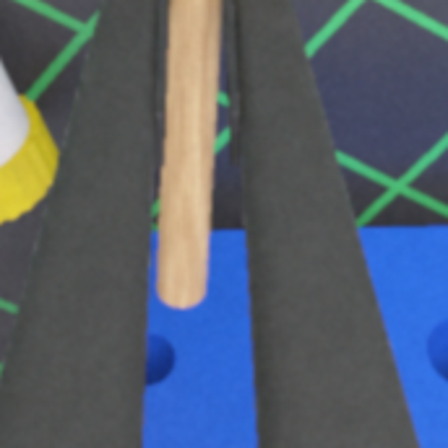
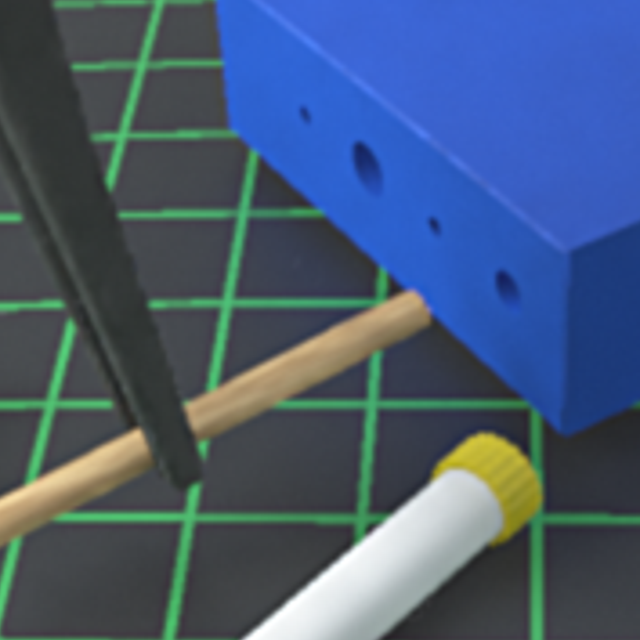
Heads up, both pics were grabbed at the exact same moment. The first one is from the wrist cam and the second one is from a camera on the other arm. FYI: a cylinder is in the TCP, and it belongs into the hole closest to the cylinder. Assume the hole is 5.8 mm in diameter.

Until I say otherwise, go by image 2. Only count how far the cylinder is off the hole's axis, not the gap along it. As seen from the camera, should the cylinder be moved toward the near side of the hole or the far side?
near

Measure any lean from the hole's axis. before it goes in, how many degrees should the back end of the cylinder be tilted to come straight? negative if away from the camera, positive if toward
+7°

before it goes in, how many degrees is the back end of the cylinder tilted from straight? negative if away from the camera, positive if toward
-7°

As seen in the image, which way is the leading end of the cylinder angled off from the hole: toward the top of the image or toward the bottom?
top

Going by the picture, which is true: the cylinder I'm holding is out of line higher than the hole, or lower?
higher

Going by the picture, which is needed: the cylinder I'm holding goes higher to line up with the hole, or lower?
lower
